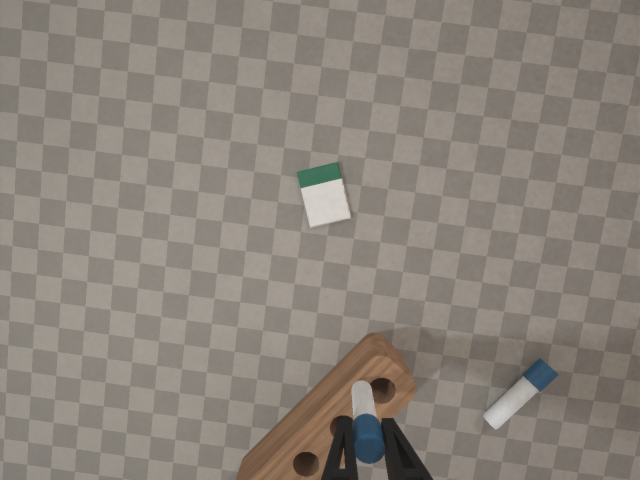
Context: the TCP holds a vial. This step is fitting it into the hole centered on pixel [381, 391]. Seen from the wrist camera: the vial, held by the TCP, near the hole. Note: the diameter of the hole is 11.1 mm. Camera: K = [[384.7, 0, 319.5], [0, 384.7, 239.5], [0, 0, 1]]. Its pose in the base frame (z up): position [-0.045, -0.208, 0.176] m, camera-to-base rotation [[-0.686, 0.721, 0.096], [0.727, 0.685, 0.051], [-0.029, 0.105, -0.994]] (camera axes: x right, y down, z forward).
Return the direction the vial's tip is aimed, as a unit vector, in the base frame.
[-0.01, 0.01, -1.00]

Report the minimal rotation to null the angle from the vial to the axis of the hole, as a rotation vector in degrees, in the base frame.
[-1, -1, 0]

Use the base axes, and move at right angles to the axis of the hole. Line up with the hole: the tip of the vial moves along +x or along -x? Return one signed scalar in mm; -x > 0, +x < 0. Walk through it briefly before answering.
Move right ≈ 7.8 mm, along [-0.82, 0.57, 0.00]
Move to the far side ≈ 3.1 mm, along [0.57, 0.82, 0.00]
x: 7.8 × -0.82 + 3.1 × 0.57 = -4.6 mm
Answer: +4.6

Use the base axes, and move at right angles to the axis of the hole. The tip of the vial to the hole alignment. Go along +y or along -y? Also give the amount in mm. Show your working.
Move right ≈ 7.8 mm, along [-0.82, 0.57, 0.00]
Move to the far side ≈ 3.1 mm, along [0.57, 0.82, 0.00]
y: 7.8 × 0.57 + 3.1 × 0.82 = 7.0 mm
Answer: +y, 7.0 mm

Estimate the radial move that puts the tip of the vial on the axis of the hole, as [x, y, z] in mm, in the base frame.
[-4.7, 7.0, 0.0]

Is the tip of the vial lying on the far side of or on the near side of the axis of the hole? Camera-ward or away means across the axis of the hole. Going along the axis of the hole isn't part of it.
near side

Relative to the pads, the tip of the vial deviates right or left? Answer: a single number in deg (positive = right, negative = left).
+3

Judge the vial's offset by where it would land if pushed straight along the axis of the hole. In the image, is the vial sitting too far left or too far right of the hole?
Left

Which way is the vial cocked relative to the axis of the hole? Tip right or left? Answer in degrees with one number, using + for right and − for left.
+1

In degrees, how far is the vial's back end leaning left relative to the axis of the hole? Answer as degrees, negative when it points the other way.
+1
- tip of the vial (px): [361, 389]
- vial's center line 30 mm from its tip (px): [367, 434]
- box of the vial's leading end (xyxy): [352, 380, 370, 397]
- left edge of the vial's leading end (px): [352, 390]
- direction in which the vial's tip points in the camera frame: [0.05, -0.10, 0.99]
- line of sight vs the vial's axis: 27°
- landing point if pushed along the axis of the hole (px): [361, 387]
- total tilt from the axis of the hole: 1°
